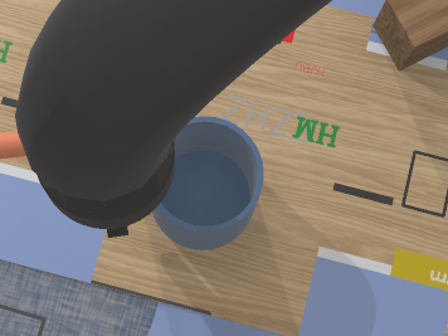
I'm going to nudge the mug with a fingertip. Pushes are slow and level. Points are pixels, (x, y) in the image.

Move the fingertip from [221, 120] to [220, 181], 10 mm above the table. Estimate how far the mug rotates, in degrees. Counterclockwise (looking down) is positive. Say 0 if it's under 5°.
-34
